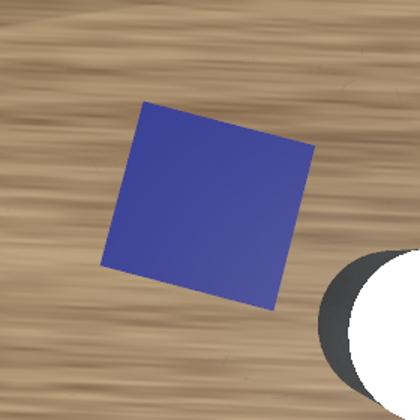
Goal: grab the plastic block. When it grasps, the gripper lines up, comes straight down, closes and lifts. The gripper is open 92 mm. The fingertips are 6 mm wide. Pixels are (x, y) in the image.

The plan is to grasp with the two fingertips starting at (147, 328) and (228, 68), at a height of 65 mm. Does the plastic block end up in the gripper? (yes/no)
yes
